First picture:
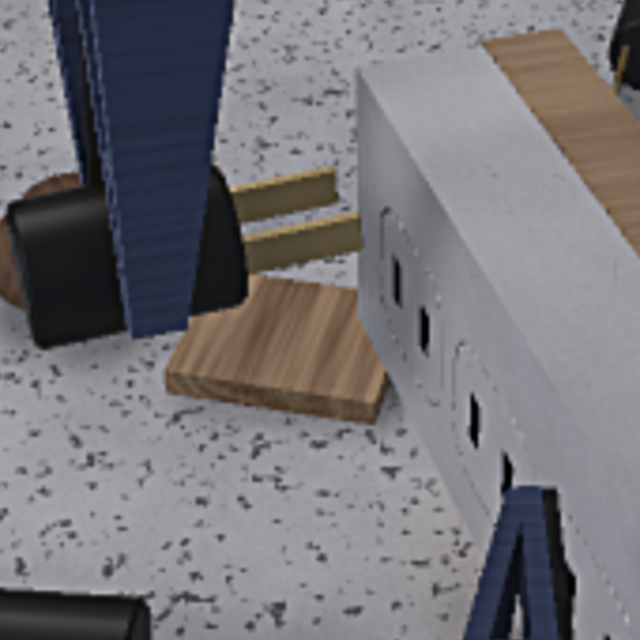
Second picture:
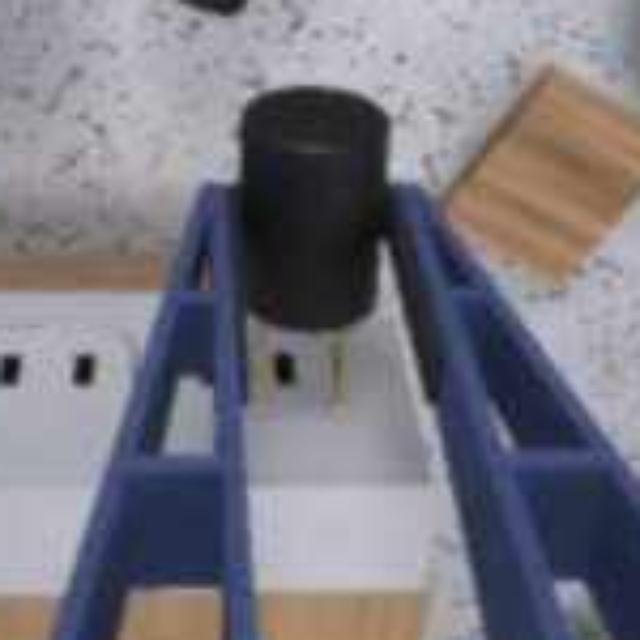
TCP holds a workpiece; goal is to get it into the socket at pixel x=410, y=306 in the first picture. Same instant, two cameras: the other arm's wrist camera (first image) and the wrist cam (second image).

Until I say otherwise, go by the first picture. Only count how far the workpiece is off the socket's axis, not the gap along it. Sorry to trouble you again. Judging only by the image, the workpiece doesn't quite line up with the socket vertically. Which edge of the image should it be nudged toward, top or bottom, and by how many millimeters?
Bottom, 16.7 mm
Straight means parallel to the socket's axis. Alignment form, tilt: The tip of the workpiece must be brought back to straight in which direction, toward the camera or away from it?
The tip must be brought back 2° away from the camera.
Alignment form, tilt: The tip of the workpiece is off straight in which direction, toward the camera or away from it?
The tip is off straight by 2° toward the camera.
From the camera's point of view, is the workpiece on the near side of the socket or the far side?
The near side.
